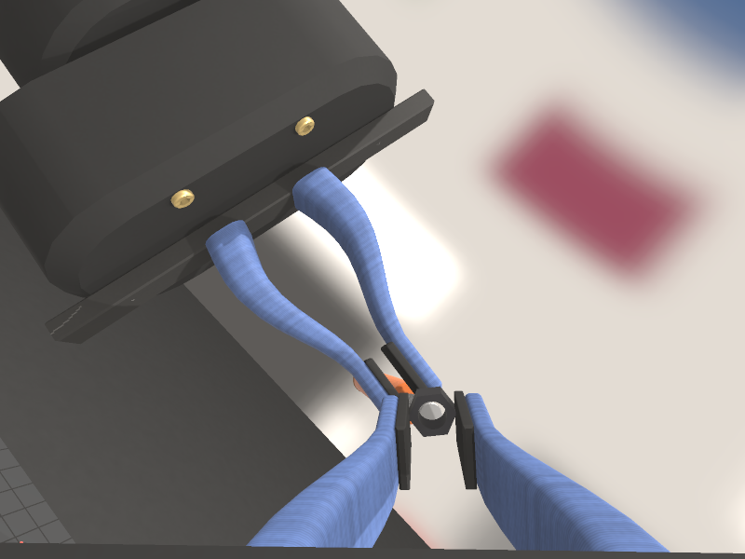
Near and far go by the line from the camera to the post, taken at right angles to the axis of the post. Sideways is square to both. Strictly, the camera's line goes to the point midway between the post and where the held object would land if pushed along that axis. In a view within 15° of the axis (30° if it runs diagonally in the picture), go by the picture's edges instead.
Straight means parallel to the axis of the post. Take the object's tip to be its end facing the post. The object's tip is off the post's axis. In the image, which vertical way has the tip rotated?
Up

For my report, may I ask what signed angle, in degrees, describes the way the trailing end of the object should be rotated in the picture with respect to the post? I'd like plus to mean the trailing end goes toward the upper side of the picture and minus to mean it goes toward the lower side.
+20°

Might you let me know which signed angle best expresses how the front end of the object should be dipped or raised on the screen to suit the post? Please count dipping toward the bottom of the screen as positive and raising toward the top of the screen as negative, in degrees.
+20°

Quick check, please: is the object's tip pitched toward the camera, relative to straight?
No

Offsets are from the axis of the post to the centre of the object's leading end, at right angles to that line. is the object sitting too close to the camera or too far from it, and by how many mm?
too close to the camera, 1.3 mm

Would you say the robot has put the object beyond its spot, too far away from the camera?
No

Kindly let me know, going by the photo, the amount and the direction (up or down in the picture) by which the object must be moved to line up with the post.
Down, 1.9 mm

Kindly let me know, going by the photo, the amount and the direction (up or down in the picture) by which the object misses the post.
Up, 1.9 mm
